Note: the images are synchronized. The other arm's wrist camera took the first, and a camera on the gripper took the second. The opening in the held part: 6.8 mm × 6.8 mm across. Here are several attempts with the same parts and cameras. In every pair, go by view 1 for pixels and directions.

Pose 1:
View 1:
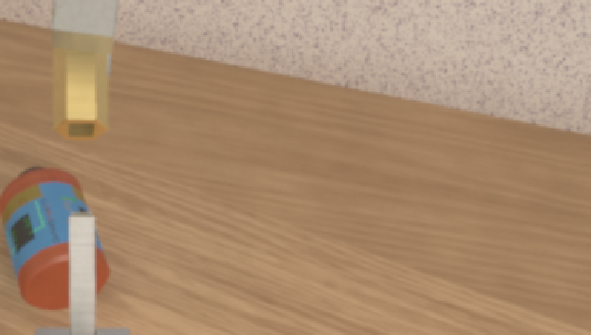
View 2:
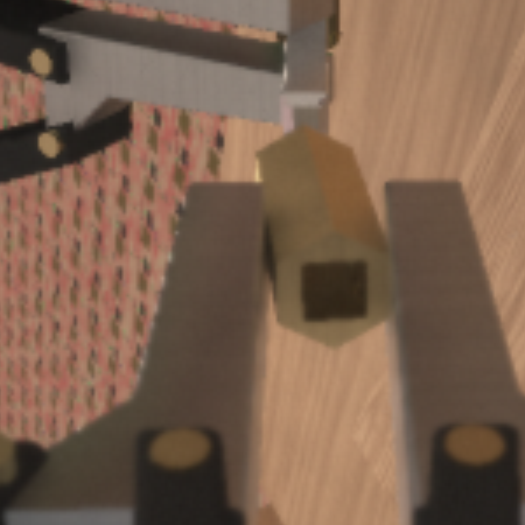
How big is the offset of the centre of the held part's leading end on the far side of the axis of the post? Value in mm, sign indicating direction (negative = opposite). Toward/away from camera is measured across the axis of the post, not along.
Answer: 0.0

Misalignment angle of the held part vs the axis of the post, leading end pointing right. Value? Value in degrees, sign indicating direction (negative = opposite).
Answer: 0

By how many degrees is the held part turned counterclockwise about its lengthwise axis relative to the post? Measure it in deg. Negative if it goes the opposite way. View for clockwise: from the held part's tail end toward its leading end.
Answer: 0

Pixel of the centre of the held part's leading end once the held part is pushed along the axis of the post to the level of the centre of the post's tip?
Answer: (81, 213)

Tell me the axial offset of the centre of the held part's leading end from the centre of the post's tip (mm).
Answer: 20.1 mm

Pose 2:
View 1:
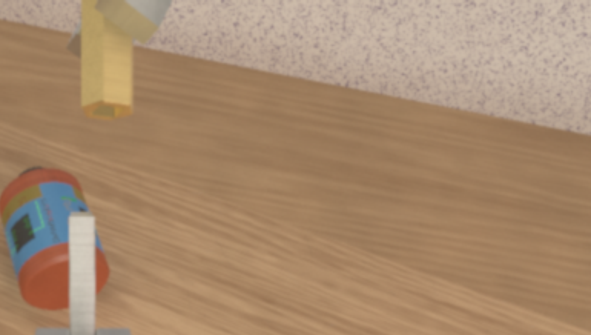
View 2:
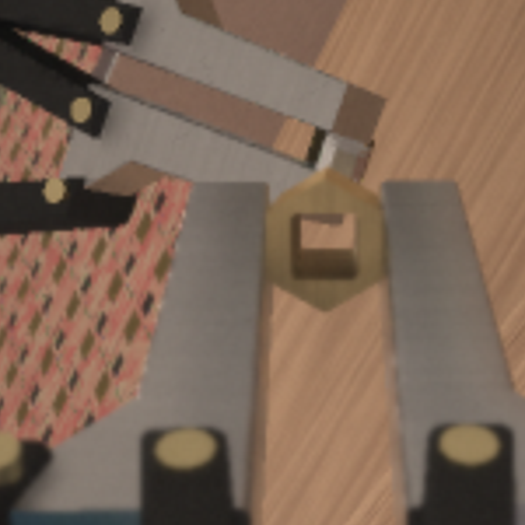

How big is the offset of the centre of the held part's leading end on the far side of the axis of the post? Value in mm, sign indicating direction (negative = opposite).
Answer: 0.2

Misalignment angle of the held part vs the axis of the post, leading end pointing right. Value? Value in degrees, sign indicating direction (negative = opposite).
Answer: 0

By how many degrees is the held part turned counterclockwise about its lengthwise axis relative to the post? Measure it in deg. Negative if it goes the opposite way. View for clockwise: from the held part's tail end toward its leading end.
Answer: 19

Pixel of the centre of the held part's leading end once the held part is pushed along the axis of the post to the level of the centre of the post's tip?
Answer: (108, 213)

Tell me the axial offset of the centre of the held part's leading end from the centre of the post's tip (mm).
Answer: 24.7 mm

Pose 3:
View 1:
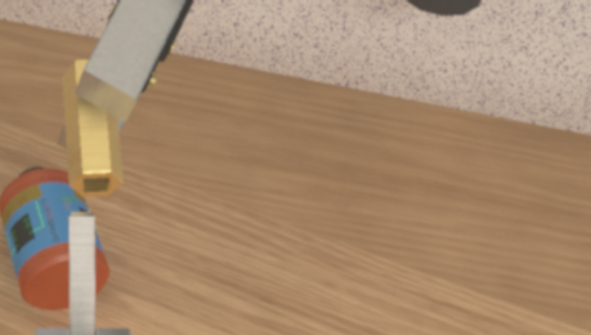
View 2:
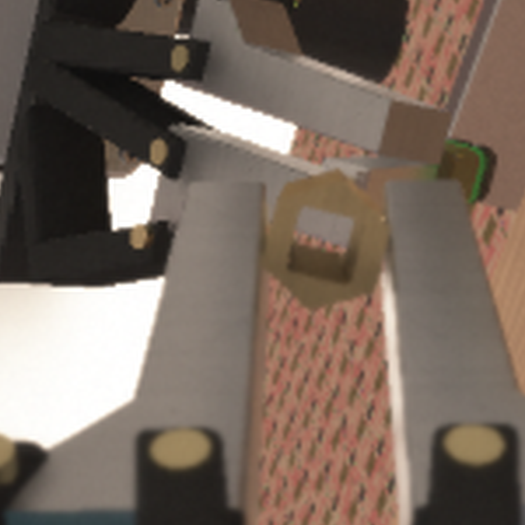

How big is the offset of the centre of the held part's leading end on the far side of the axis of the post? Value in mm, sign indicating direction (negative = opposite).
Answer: 1.2

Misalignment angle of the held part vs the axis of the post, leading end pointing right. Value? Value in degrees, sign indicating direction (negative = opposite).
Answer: 3

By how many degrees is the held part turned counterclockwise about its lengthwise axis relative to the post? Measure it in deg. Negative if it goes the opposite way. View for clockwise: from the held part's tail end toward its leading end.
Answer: 0

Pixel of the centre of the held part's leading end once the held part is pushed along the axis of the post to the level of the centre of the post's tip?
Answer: (96, 214)

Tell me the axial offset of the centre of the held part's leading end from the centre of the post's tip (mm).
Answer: 7.2 mm

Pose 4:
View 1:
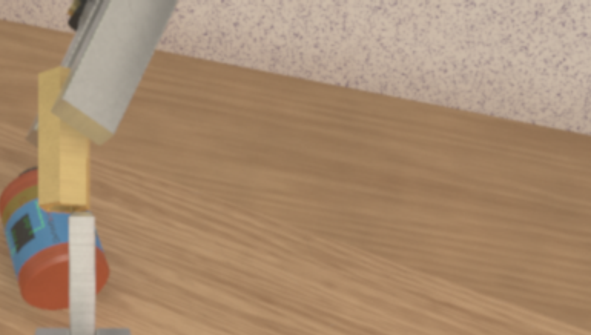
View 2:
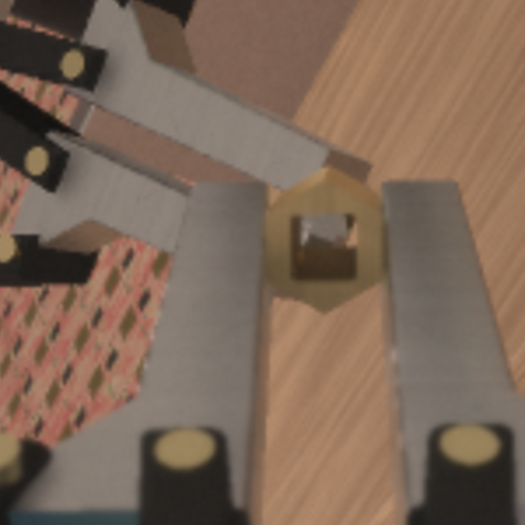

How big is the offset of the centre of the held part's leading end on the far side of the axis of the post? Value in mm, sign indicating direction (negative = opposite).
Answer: 0.1

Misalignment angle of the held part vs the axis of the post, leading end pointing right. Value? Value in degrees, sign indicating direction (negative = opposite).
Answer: -1

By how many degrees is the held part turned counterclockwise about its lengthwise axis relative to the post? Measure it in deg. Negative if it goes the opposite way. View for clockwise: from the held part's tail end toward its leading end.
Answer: 21

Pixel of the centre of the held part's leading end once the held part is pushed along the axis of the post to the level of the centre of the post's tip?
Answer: (64, 213)

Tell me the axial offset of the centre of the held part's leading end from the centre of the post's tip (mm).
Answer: 1.2 mm
